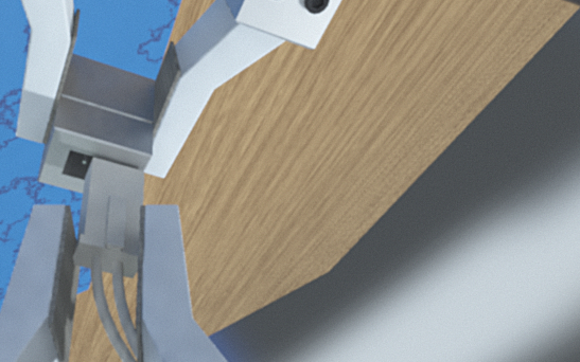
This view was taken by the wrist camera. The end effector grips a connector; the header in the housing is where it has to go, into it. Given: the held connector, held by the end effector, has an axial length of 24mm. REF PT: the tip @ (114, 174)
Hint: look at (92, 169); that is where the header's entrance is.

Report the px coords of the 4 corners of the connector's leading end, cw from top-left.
(93, 156), (144, 170), (134, 190), (84, 177)
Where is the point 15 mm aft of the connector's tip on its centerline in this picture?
(110, 226)
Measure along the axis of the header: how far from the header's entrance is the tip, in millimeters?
0.7 mm
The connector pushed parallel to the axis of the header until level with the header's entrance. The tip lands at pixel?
(114, 171)
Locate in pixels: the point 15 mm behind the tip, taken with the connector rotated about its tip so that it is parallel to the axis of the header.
(109, 226)
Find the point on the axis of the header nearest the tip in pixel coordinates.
(92, 172)
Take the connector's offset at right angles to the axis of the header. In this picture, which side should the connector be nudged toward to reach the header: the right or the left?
It should be nudged toward the left.
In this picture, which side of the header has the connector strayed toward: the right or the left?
It has strayed toward the right.
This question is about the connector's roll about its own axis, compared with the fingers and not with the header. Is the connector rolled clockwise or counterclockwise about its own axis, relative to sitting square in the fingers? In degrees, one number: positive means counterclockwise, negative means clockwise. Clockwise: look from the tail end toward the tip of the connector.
-22
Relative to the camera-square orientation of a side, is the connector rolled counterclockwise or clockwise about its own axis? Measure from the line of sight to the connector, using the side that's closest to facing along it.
Clockwise
